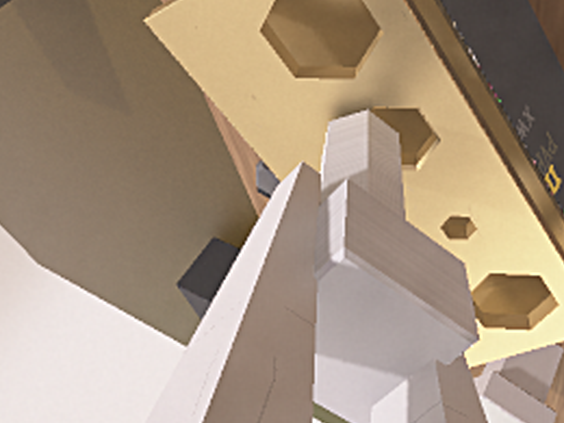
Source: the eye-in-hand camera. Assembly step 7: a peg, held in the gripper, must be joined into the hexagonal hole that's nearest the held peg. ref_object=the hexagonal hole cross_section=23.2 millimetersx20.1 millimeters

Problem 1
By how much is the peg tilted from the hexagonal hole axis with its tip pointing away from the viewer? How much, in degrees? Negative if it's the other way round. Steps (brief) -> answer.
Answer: Tip at (360, 145)
50 mm back along its center line: (357, 260)
If it were straight, that would be at (337, 282)
The difference has a component of 21.7 px toward the viewer
At about 3.18 px/mm, that's 21.7 / 3.18 = 6.8 mm
Its rear end leans asin(6.8 / 50) = 8° that way, so its tip points away from the viewer
Answer: 8
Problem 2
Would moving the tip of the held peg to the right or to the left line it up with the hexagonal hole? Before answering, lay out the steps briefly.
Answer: Tip at (360, 145), hexagonal hole at (396, 139)
Gap along the axis ≈ 4.2 mm
Pushed straight in, it lands at (361, 136)
Its miss has a component of 34.8 px to the left
Scale that way ≈ 3.49 px/mm
Offset = 34.8 / 3.49 = 10.0 mm
Answer: right
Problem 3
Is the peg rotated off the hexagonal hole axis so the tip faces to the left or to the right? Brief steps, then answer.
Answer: Tip at (360, 145)
50 mm back along its center line: (357, 260)
If it were straight, that would be at (337, 282)
The difference has a component of 17.1 px to the right
At about 4.64 px/mm, that's 17.1 / 4.64 = 3.7 mm
Its rear end leans asin(3.7 / 50) = 4° that way, so its tip points to the left
Answer: left
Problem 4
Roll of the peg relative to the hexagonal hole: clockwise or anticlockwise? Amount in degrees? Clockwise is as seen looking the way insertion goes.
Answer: 18 degrees anticlockwise
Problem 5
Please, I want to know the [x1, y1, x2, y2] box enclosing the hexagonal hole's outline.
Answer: [358, 109, 434, 167]
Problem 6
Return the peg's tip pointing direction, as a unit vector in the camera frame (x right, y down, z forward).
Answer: [-0.01, -0.46, 0.89]
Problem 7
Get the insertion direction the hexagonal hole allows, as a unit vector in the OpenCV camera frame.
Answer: [0.08, -0.57, 0.82]
